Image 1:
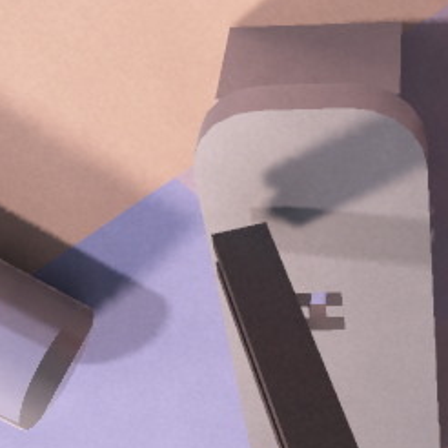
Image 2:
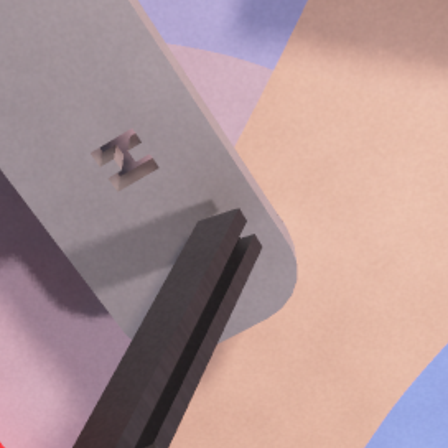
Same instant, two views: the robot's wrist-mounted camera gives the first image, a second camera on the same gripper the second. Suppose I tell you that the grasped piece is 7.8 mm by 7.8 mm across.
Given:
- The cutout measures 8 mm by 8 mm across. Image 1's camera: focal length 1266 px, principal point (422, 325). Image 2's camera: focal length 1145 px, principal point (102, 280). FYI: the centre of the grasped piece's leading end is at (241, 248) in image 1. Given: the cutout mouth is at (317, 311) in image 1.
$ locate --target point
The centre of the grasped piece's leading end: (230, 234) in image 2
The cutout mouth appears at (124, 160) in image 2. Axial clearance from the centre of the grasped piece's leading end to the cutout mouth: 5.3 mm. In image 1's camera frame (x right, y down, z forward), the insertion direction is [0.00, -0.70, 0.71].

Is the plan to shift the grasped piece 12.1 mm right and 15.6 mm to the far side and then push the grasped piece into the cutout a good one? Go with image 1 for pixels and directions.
No. Swing the grasped piece's back end 20° left, pivoting on its tip. Roll it 2° counterclockwise, as seen from its back end. Then make that move, and guide it straight in.
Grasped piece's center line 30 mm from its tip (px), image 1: (299, 400)
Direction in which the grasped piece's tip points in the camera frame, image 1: [-0.34, -0.68, 0.66]
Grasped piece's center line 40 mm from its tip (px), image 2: (144, 401)
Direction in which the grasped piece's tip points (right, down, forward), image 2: [0.37, -0.59, 0.72]
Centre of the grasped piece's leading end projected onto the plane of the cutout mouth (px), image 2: (229, 219)
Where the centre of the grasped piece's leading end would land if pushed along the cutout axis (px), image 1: (245, 225)

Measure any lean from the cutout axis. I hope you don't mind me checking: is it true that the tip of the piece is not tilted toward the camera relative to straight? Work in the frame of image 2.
No
